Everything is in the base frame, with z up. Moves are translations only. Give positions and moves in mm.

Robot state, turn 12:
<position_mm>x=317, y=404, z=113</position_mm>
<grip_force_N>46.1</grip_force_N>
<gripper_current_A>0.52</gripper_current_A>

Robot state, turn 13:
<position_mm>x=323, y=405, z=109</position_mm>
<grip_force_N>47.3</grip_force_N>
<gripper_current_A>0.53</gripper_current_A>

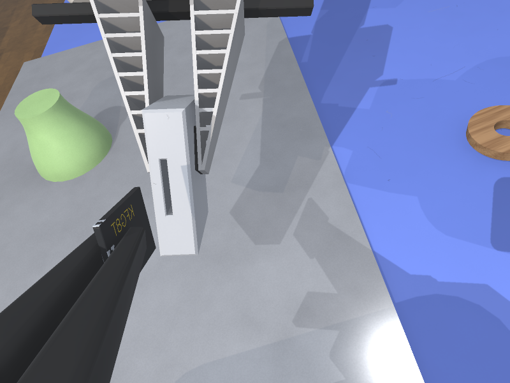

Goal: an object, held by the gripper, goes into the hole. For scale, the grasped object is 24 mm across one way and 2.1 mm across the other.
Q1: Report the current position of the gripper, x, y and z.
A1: x=323, y=405, z=109
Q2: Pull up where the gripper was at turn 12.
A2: x=317, y=404, z=113
